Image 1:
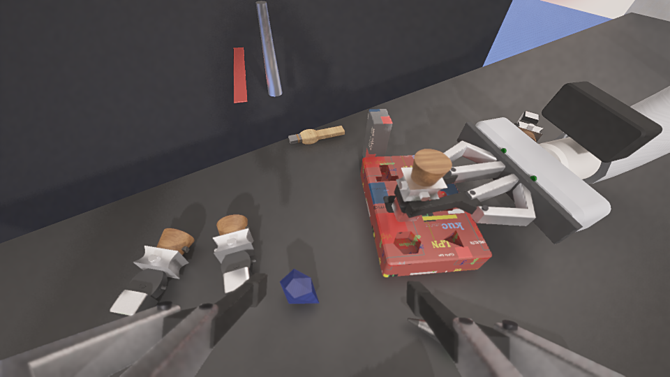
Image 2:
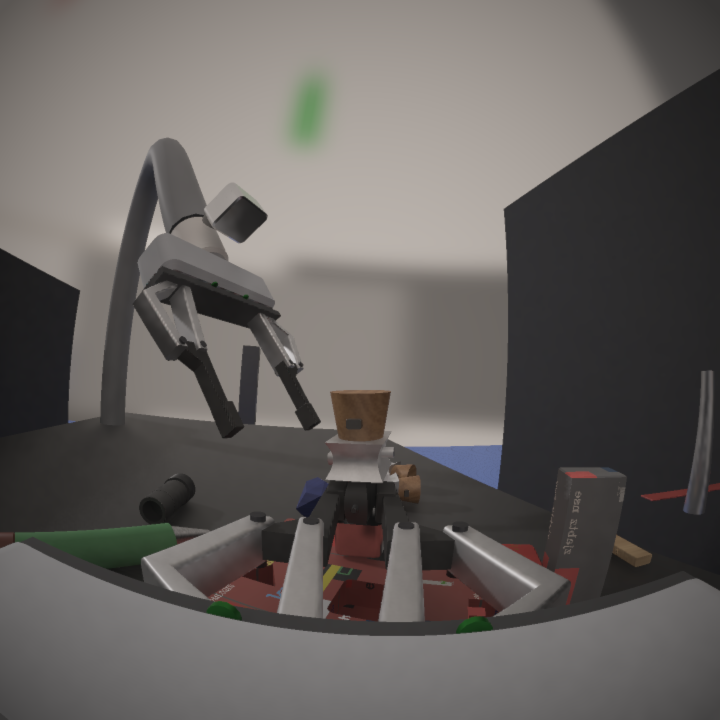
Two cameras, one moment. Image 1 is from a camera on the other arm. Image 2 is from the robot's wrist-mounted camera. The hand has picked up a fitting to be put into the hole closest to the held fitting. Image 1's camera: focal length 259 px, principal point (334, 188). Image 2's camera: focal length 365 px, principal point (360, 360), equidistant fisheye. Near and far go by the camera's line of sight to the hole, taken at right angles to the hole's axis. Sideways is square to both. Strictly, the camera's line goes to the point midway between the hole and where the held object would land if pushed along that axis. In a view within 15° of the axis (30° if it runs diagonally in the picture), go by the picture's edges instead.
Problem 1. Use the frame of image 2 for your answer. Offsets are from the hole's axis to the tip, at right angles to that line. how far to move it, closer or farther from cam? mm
farther, 2 mm
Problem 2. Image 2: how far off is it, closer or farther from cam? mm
closer, 2 mm
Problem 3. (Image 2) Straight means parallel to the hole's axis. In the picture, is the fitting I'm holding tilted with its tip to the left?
No
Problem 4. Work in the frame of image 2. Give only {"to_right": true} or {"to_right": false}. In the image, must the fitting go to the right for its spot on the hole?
{"to_right": true}
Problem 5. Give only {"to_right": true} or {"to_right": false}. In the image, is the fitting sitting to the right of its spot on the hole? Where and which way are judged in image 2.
{"to_right": false}
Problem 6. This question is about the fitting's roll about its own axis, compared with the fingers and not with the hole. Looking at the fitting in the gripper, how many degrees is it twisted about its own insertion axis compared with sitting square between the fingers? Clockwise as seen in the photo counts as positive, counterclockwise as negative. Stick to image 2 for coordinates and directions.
10°
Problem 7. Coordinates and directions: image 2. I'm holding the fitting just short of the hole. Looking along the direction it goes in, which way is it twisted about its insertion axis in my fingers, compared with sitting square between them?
Clockwise
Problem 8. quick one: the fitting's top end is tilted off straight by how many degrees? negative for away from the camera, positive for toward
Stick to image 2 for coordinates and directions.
+3°
